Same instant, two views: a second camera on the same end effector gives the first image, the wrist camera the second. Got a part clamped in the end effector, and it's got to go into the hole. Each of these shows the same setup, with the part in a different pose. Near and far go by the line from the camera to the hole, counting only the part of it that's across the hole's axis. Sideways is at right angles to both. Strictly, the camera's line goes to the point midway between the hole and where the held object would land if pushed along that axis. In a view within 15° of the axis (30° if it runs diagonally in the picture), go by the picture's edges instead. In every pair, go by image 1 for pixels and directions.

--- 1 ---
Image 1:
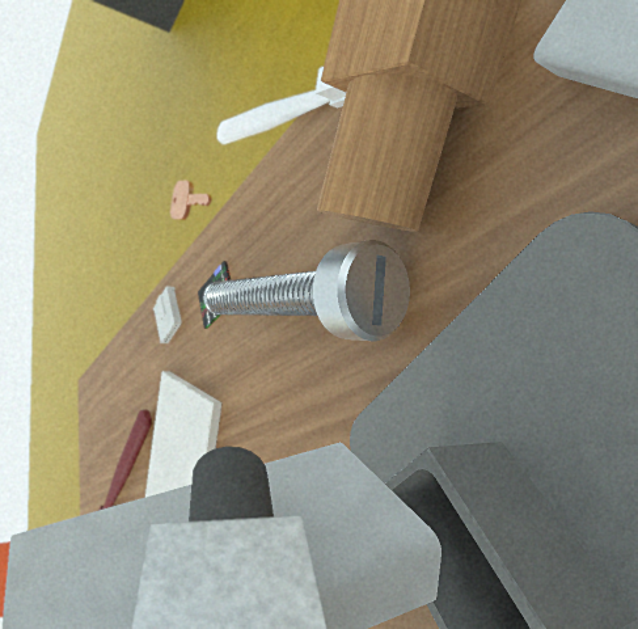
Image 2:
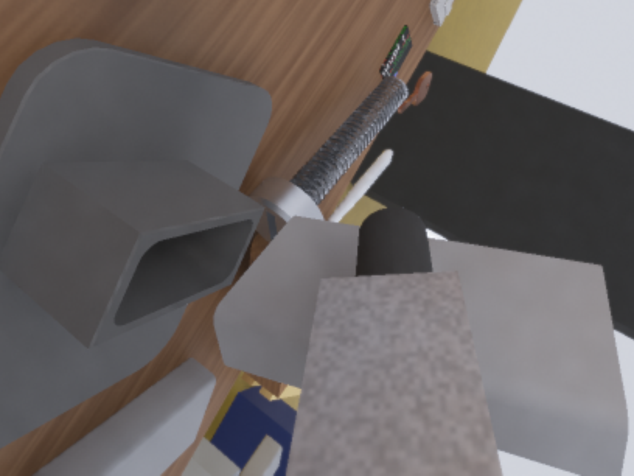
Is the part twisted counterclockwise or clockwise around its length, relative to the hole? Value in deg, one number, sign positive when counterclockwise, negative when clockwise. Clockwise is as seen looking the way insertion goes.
28
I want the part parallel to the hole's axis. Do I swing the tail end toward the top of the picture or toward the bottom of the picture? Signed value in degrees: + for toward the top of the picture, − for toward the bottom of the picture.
6
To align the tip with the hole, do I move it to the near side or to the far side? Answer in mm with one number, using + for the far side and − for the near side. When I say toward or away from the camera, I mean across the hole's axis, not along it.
-2
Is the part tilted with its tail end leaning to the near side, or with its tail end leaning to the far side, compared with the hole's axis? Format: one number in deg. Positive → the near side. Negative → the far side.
-19
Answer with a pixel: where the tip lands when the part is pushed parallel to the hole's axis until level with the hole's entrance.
(418, 506)
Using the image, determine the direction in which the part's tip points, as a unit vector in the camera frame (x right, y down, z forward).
[0.94, -0.17, 0.28]
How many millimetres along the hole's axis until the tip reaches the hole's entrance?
12 mm

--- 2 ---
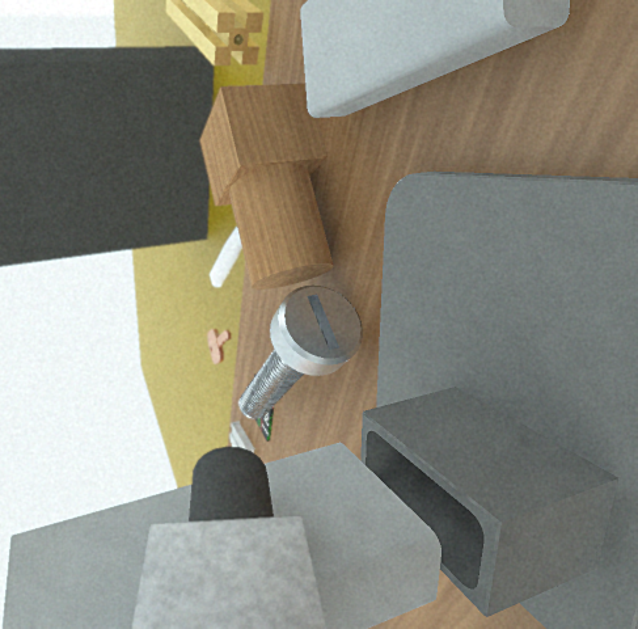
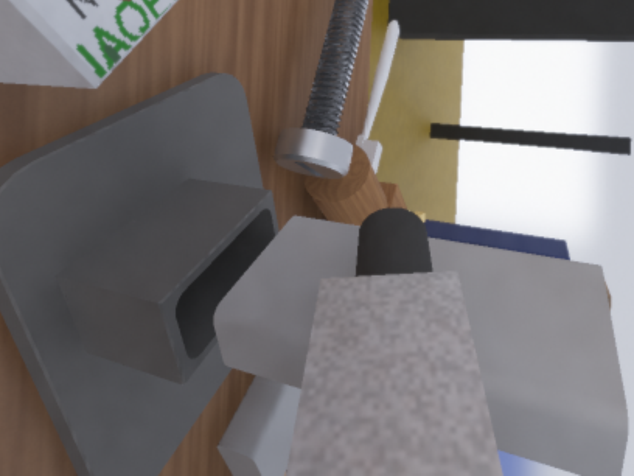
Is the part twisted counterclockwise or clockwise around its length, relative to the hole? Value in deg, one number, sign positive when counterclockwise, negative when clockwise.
0
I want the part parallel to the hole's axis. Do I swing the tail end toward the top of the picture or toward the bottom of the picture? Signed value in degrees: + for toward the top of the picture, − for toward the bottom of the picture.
0
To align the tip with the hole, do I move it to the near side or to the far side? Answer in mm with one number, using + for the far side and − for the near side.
0
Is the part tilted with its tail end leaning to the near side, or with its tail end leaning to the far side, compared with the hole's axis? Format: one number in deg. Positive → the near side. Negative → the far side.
0
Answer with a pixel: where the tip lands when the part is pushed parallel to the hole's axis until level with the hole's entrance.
(414, 500)
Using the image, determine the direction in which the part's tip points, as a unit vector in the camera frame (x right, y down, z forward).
[0.94, -0.17, 0.28]
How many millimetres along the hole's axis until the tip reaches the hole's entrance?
9 mm
